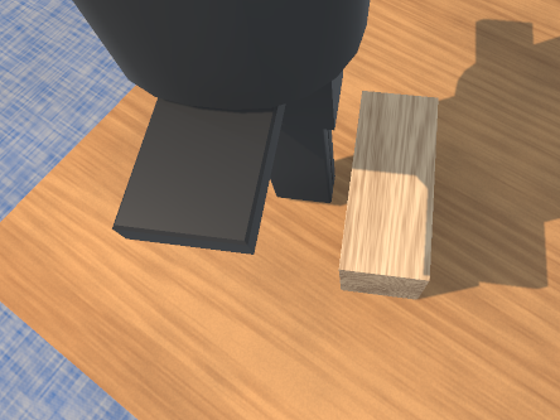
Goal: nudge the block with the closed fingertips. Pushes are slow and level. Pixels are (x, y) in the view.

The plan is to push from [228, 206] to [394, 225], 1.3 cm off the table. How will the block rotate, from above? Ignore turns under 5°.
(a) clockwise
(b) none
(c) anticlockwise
c
